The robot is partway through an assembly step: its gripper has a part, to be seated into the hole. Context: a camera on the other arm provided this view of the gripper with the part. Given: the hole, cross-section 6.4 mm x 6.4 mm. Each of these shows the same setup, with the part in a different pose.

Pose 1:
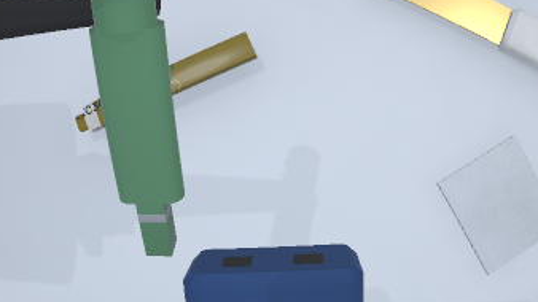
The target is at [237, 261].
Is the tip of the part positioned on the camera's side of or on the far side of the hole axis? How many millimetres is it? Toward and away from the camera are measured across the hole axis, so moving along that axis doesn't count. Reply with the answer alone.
0.8 mm to the camera's side
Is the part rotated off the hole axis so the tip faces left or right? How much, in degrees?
2° right
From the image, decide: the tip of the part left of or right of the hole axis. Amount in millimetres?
15.6 mm left
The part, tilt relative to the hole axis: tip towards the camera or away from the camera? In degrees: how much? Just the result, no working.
20° away
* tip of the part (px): [161, 248]
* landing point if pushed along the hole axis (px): [164, 269]

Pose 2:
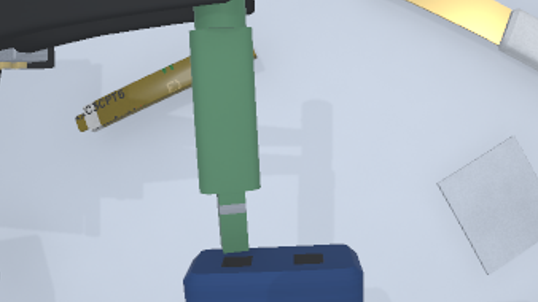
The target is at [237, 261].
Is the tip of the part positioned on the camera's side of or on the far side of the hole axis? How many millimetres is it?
3.6 mm to the far side
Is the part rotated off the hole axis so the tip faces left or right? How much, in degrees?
0°
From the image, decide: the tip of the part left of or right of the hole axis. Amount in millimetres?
0.3 mm left
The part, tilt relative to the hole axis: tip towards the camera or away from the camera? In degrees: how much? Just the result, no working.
0°
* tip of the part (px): [234, 248]
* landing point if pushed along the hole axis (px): [235, 256]

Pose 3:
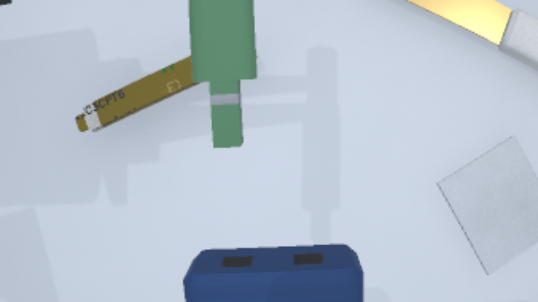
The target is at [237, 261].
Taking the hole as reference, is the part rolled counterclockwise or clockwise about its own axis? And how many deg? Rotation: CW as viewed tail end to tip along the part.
0°
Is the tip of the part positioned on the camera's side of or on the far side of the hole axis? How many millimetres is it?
0.0 mm
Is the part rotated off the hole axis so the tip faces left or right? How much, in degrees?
0°
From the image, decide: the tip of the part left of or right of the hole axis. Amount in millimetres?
0.0 mm
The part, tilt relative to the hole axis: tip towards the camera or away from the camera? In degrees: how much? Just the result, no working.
0°
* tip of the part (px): [228, 145]
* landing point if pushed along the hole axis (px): [237, 261]

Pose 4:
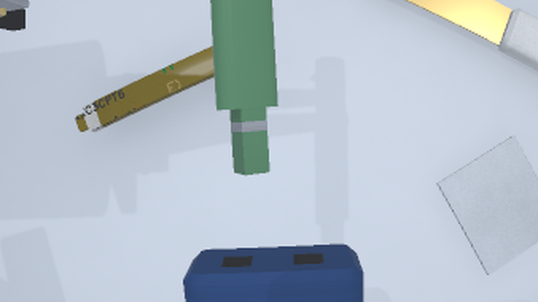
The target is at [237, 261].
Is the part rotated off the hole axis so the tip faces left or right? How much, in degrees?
0°
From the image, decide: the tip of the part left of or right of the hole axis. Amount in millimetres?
4.3 mm right
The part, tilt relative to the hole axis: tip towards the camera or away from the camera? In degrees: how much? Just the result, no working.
3° towards
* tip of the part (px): [251, 172]
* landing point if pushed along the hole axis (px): [257, 260]

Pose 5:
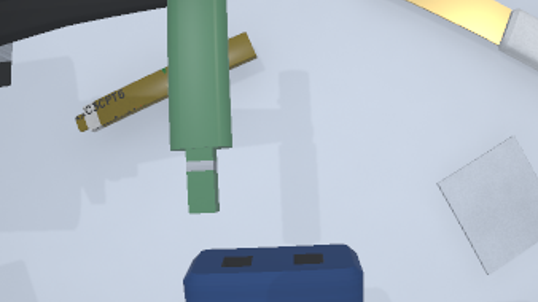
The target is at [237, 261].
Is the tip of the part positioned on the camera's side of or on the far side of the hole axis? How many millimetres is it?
0.4 mm to the camera's side
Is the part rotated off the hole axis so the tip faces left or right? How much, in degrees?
1° left
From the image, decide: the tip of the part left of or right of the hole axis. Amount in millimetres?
6.0 mm left
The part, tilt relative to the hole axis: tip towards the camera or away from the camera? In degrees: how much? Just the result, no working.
12° towards
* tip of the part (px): [204, 212]
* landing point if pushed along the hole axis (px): [209, 264]

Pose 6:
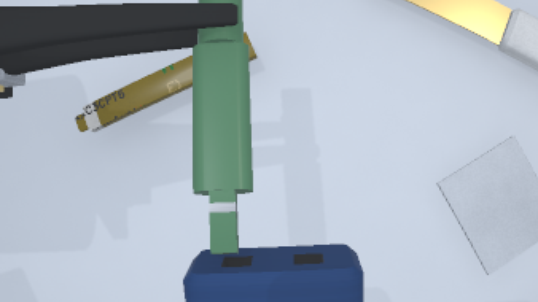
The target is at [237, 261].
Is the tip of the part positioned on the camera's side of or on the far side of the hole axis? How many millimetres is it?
0.4 mm to the far side
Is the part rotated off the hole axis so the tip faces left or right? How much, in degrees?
3° left
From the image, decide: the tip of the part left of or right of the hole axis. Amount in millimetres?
2.4 mm left
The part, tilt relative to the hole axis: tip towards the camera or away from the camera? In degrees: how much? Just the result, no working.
21° towards
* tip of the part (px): [225, 253]
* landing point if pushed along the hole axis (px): [225, 261]

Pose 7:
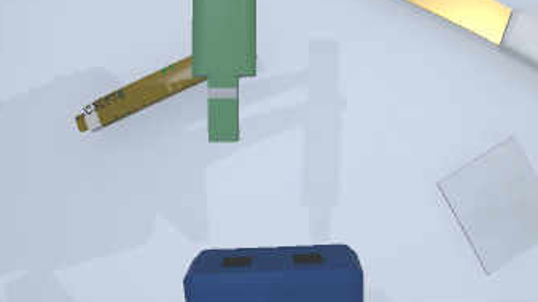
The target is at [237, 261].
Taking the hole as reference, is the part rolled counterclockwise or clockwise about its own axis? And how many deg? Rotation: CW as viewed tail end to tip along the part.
0°
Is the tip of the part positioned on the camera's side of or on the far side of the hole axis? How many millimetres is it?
0.9 mm to the camera's side
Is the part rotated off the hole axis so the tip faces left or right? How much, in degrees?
3° left
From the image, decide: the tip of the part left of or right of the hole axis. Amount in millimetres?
0.9 mm left
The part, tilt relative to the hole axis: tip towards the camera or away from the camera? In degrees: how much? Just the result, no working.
6° towards
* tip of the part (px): [224, 141]
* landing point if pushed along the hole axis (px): [233, 263]

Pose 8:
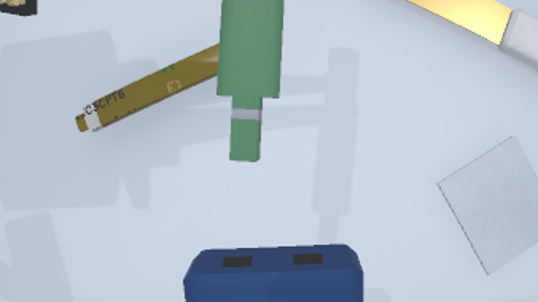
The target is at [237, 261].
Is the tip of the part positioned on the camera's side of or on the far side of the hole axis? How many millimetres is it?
2.0 mm to the far side
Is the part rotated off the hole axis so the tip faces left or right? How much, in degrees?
6° left
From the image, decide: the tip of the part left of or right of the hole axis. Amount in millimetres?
3.1 mm right
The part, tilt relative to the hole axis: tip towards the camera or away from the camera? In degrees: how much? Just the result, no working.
4° towards
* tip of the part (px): [244, 160]
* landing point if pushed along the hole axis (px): [251, 257]
